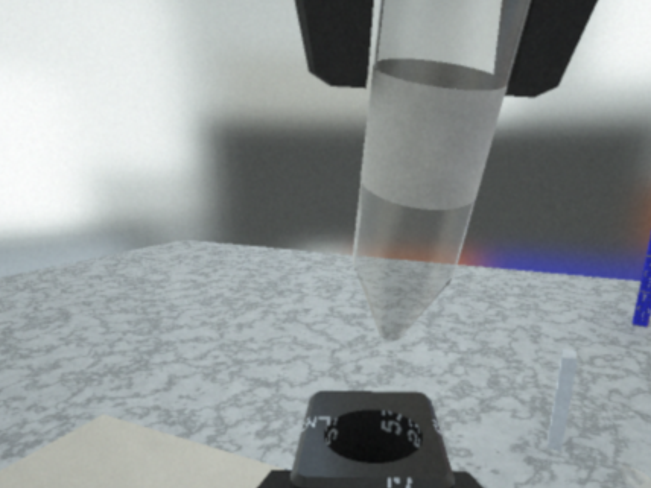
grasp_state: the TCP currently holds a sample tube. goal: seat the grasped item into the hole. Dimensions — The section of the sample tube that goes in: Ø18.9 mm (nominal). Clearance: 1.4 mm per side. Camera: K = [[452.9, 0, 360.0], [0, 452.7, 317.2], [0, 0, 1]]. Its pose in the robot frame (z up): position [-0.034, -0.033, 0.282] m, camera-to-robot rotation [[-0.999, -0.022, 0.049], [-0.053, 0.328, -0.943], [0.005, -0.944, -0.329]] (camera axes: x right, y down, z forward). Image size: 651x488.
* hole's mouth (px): [373, 433]
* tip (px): [390, 333]
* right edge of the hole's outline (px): [422, 435]
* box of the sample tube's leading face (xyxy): [379, 326, 401, 340]
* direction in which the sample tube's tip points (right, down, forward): [-0.10, 0.77, 0.62]
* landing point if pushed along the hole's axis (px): [387, 430]
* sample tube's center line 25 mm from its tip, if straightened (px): [394, 210]
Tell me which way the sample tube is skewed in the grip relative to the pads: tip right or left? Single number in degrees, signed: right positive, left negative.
0
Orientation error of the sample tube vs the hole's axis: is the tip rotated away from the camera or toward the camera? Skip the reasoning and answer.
away
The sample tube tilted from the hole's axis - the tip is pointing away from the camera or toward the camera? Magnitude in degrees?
21° away
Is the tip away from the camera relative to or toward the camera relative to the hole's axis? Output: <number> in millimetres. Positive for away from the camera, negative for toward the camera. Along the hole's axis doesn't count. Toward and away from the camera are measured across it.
+1.7
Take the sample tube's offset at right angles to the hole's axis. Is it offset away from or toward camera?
Away
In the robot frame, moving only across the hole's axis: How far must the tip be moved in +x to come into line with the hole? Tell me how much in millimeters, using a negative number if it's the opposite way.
+3.1
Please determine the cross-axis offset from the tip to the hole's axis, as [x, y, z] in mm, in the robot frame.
[3.1, 1.7, 0.1]
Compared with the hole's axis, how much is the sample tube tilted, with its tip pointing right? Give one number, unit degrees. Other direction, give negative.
-6
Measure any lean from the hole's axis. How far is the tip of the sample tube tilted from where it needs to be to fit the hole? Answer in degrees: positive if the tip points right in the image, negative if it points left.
-6°
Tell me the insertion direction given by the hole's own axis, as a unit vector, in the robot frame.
[0.00, 0.03, -1.00]
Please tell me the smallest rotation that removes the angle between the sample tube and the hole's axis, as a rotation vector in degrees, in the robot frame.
[21, 7, 0]
